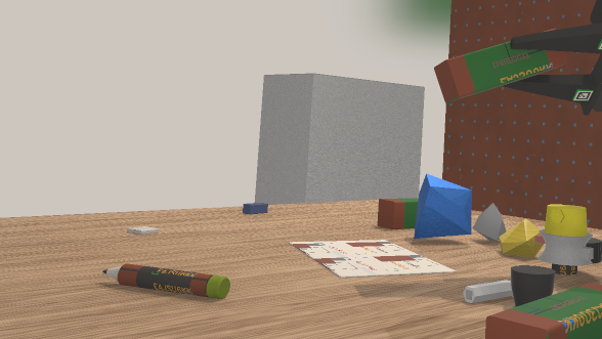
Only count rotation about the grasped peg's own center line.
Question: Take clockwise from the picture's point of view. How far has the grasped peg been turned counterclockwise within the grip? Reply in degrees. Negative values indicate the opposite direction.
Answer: -29
